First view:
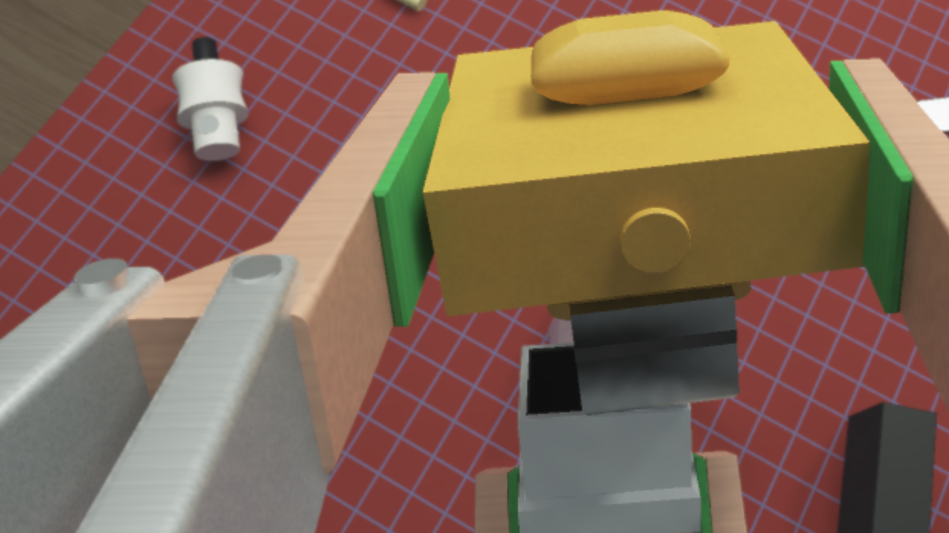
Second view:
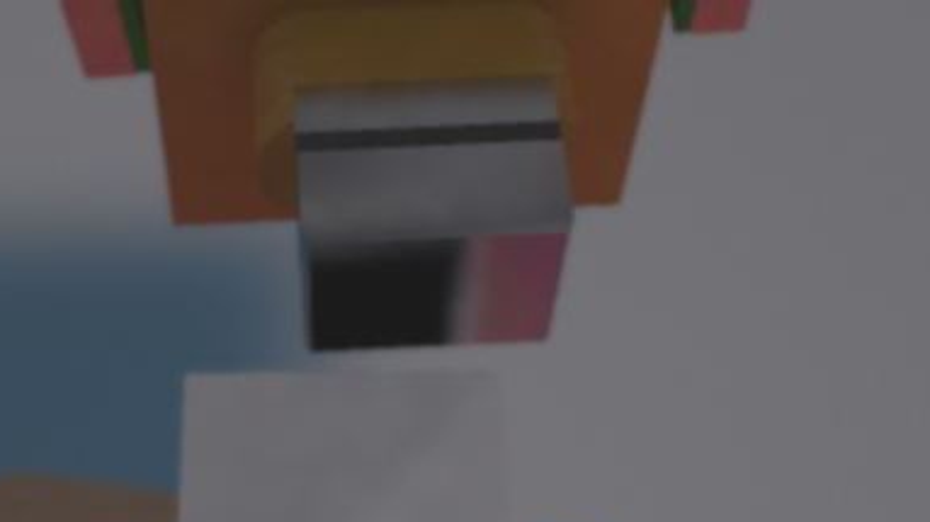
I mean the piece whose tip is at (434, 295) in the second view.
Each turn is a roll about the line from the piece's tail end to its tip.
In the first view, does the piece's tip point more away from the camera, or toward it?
Away
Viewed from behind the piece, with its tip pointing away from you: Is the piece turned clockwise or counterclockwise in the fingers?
Counterclockwise
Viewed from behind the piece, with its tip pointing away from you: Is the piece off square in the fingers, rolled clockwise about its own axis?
No
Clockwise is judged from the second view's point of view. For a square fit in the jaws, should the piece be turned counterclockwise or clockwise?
Counterclockwise
